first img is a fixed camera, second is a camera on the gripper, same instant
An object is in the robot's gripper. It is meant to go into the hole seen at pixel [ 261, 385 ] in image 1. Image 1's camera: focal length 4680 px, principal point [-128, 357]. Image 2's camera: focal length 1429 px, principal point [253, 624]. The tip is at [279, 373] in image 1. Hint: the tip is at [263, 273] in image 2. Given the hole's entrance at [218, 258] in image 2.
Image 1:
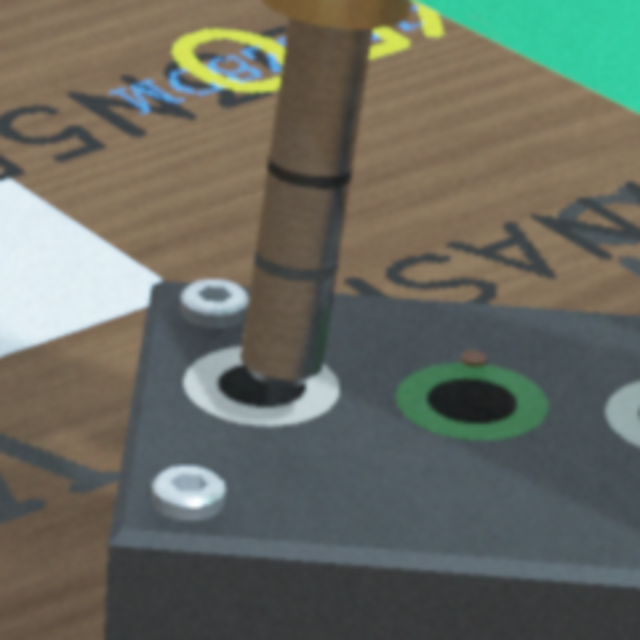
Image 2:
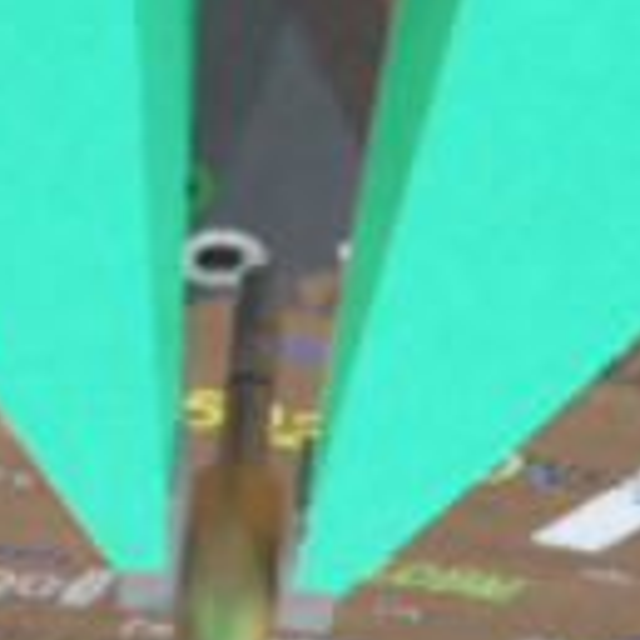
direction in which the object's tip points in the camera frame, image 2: [0.10, -0.93, 0.35]
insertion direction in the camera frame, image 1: [-0.01, 0.87, 0.50]
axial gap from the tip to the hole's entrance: 5.0 mm
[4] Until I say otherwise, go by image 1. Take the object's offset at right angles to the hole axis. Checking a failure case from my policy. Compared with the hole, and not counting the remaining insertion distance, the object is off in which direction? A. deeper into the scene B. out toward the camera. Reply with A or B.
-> B
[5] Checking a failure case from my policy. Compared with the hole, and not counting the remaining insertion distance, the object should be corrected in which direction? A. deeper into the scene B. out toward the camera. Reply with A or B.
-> A
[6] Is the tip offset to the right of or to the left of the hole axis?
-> right
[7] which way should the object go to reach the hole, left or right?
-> left
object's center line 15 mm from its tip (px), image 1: [306, 191]
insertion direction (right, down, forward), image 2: [-0.04, -0.94, 0.33]
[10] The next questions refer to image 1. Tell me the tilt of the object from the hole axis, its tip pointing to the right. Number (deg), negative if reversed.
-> -4
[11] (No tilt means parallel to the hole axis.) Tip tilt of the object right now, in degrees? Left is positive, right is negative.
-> +4°
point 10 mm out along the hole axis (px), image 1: [268, 273]
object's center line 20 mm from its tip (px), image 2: [247, 411]
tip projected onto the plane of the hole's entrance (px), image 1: [276, 429]
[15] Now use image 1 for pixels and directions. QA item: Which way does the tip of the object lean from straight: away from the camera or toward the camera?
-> The tip leans 7° toward the camera.
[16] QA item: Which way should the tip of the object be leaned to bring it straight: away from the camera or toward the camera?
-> The tip should be leaned 7° away from the camera.
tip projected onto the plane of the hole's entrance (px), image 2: [261, 240]
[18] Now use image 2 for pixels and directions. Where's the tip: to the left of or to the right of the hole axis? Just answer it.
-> right
